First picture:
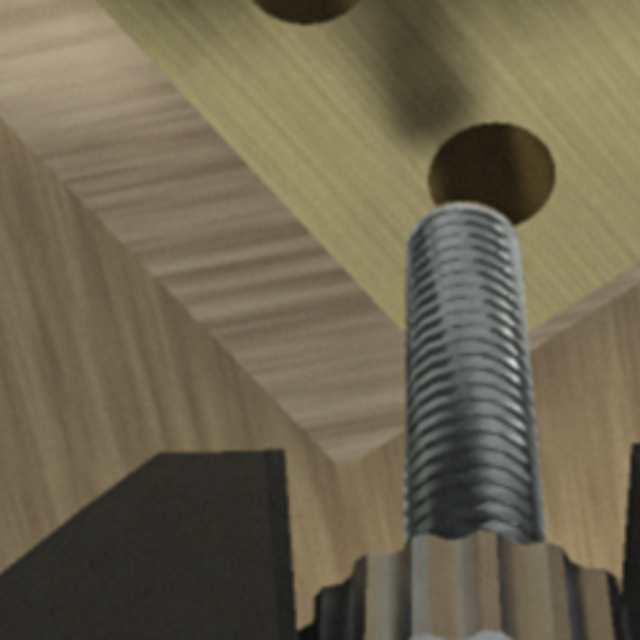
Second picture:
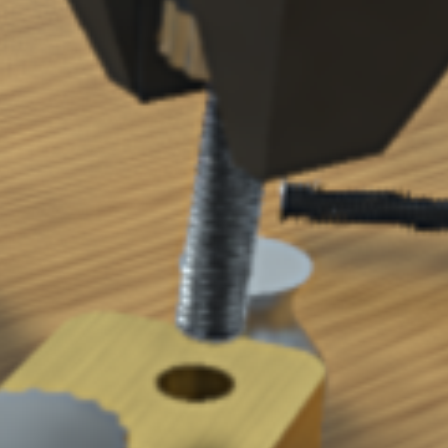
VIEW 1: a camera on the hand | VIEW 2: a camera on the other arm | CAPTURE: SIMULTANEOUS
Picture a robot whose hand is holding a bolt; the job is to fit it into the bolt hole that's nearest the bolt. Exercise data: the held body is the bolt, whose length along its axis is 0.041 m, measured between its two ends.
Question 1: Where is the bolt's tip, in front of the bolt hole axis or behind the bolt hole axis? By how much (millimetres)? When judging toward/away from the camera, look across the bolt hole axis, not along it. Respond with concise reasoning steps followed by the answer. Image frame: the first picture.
The first picture: tip at [463, 246], bolt hole at [491, 177]
The second picture: tip at [209, 327], bolt hole at [195, 383]
Let g be the gap along the axis, d the offset away from the first picture's camera, and s the offset to the right in the first picture
s ≈ -3.1 mm
In the first picture it looks 4.0 mm out along the axis: 0.57 g + 0.82 d + 0.02 s = 4.0
In the second picture it looks 6.3 mm out along the axis: 0.88 g + 0.34 d + 0.34 s = 6.3
Solving: g = 8.8 mm, d = -1.2 mm
So: in front, 1.2 mm

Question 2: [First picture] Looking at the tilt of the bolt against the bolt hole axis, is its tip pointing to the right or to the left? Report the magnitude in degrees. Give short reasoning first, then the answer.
Tip at [463, 246]
30 mm back along its center line: [477, 601]
If it were straight, that would be at [540, 586]
The difference has a component of 65.2 px to the left
At about 18.75 px/mm, that's 65.2 / 18.75 = 3.5 mm
Its rear end leans asin(3.5 / 30) = 7° that way, so its tip points to the right
So: right, 7°

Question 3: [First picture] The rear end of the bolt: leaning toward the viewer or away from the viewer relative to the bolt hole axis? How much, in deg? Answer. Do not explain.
away, 1°

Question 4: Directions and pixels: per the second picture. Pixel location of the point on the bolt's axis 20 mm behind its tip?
[231, 173]

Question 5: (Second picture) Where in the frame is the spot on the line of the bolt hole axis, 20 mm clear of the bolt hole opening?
[200, 227]

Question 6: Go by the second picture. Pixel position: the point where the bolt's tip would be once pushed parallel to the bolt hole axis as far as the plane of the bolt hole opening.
[206, 396]

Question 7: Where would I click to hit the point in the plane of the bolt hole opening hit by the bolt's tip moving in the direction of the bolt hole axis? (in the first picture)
[446, 173]
